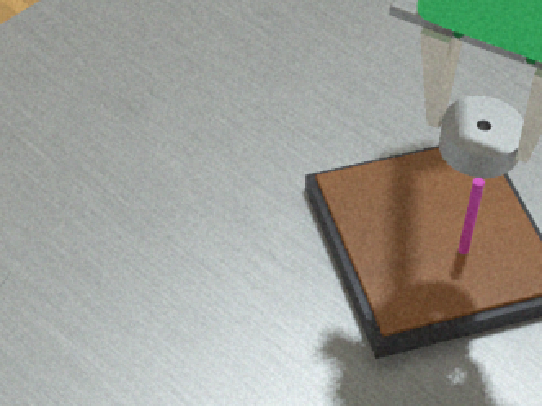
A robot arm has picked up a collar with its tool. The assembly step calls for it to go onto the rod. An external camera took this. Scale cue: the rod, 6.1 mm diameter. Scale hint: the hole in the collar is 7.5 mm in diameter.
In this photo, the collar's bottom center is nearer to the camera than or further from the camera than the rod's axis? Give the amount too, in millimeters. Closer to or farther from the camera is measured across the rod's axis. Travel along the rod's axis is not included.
12.8 mm nearer

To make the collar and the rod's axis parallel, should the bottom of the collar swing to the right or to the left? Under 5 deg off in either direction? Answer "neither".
neither

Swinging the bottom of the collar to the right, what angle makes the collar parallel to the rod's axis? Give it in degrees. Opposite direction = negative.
0.0
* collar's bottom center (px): (479,147)
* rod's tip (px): (479,181)
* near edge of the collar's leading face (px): (472,177)
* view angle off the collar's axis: 42.7 deg
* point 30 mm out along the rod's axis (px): (487,143)
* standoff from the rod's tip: 39.5 mm
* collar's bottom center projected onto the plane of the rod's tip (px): (468,197)
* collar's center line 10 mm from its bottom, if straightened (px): (482,133)
